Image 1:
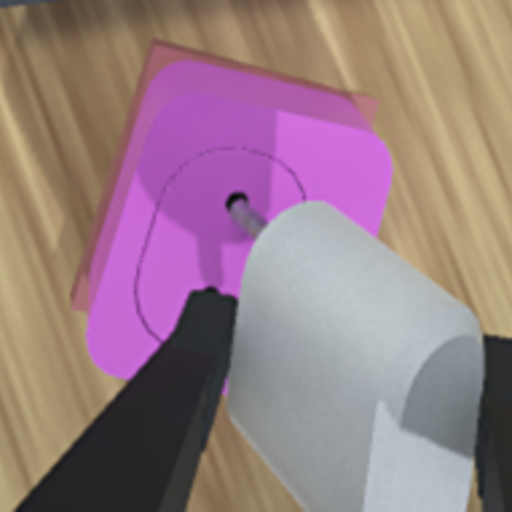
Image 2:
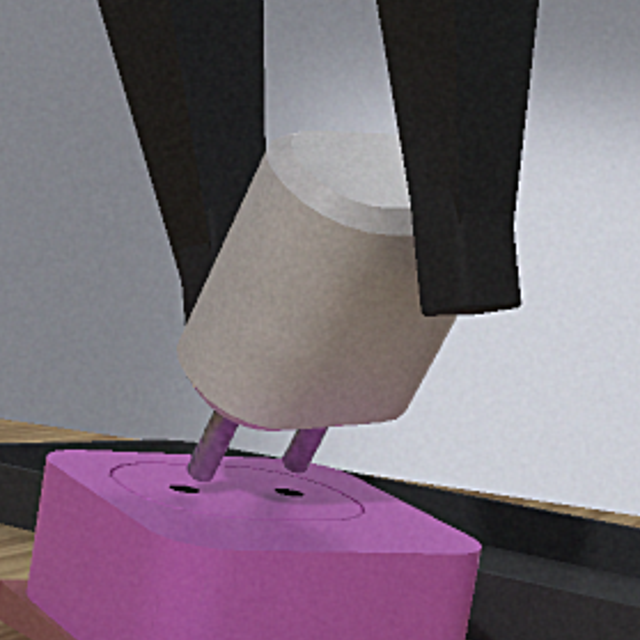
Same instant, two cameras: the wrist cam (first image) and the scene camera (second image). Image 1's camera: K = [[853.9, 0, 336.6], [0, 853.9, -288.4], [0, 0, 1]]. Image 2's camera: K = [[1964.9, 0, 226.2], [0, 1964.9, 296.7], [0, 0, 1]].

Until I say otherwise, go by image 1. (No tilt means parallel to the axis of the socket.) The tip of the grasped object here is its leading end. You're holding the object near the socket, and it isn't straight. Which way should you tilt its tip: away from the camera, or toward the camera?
away

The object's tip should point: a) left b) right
b

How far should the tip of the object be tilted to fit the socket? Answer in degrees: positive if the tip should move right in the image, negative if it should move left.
+23°

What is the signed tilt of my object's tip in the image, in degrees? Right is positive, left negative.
-23°

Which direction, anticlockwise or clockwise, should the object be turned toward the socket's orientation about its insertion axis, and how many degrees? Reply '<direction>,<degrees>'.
clockwise,11

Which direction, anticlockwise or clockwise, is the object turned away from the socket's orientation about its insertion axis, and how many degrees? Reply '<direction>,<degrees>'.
anticlockwise,11

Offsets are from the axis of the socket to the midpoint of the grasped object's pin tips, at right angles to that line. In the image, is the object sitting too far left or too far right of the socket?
Right

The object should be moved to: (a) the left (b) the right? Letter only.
a

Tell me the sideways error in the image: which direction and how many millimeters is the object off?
Right, 1 mm
